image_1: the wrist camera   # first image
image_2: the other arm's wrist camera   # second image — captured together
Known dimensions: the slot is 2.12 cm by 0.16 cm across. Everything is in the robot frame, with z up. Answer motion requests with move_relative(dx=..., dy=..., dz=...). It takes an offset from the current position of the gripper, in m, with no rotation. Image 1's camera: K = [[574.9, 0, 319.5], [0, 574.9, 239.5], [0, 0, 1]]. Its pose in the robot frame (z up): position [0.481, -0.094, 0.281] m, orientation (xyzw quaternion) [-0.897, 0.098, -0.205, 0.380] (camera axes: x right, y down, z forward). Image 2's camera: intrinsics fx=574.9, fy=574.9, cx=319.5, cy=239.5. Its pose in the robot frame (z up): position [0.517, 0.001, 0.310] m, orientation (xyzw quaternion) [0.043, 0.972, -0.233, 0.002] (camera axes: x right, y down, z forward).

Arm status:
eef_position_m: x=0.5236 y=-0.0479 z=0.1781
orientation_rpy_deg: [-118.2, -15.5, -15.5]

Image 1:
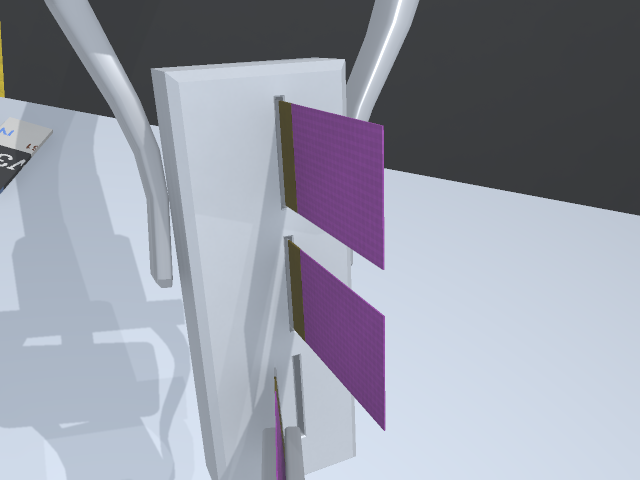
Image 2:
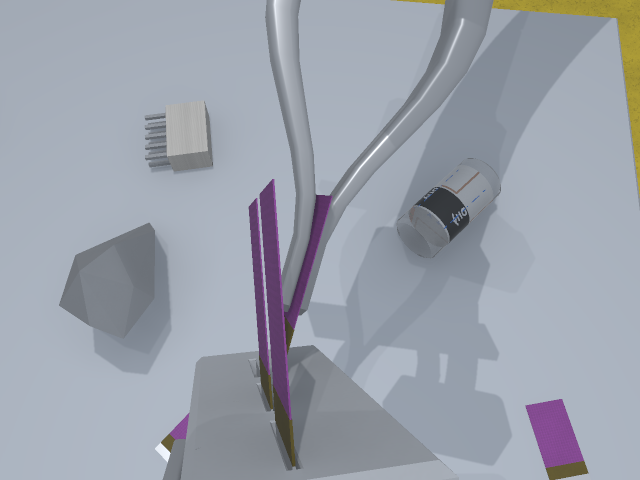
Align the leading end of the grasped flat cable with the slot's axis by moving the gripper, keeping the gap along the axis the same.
move_relative(dx=0.0049, dy=0.0006, dz=0.0013)
